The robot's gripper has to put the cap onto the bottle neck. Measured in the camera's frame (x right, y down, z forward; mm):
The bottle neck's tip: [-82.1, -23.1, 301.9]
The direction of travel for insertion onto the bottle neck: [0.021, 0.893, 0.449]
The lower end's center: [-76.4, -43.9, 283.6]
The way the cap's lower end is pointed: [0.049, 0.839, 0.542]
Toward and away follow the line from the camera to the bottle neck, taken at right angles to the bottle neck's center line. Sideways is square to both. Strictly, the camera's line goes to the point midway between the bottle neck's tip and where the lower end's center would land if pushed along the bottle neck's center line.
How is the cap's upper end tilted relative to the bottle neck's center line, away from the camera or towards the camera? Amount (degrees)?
towards, 5°
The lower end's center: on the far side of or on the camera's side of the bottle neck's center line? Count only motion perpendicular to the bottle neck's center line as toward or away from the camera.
camera's side
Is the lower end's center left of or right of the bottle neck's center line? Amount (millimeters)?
right, 4 mm
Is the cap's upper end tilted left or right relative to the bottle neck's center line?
left
